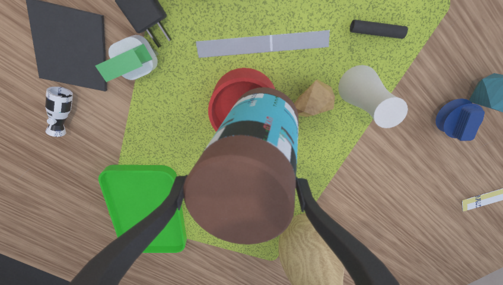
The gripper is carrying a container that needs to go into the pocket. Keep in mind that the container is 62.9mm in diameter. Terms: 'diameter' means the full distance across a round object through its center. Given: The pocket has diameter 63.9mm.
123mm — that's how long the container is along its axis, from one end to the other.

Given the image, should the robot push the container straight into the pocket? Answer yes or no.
No. Swing the container's rear end 10° to the right, pivoting on its leading end. Shift the container 20 mm to the left and 1 mm toward the viewer. Then slide it straight in.
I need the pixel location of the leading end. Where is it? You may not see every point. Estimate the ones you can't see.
(265, 119)
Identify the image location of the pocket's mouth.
(244, 113)
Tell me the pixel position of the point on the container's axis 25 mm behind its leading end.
(261, 130)
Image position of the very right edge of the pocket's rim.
(276, 112)
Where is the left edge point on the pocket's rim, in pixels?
(211, 114)
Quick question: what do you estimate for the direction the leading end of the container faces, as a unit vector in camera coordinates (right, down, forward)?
[0.16, -0.47, 0.87]
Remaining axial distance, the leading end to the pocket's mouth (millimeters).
Hard to tell from this far: about 0 to 19 mm. A closer look would settle it.
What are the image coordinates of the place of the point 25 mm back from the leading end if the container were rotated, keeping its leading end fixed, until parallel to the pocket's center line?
(266, 131)
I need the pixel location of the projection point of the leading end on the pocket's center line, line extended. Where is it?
(243, 118)
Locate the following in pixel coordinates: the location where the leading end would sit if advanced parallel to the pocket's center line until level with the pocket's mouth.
(264, 114)
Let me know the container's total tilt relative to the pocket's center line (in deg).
10
